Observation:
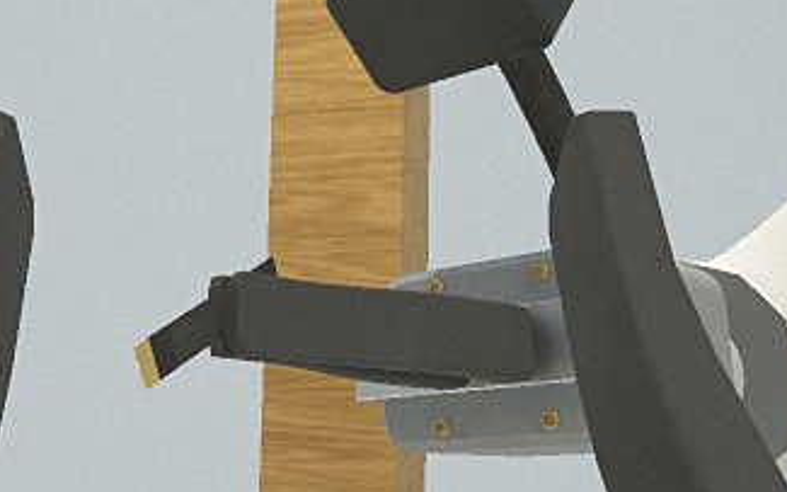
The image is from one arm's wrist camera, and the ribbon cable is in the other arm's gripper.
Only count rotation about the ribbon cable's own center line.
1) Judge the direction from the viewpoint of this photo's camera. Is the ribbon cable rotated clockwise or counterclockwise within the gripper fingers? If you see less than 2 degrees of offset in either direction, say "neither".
Clockwise
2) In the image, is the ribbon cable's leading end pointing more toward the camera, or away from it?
Toward
